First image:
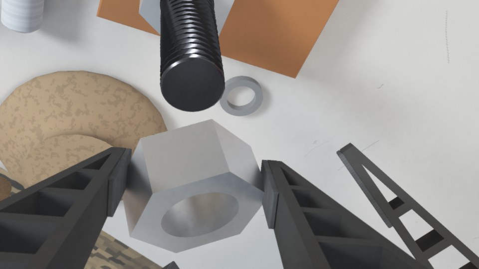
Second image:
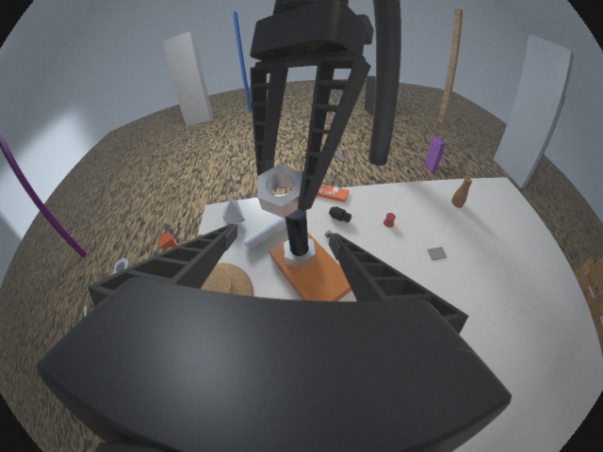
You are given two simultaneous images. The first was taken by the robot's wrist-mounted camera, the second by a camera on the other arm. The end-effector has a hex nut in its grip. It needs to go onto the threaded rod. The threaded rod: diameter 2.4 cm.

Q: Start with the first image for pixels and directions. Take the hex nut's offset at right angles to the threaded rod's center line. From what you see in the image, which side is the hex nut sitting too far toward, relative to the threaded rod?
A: The left
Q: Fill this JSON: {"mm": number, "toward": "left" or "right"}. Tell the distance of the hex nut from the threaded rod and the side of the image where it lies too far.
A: {"mm": 3.8, "toward": "left"}
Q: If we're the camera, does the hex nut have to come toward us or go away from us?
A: toward us
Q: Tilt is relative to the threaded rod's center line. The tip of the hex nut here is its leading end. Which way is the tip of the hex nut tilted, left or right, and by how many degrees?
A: Left, 10.5 degrees
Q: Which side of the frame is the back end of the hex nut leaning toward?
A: Right
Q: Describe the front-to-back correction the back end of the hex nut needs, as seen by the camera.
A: Leaning toward the camera
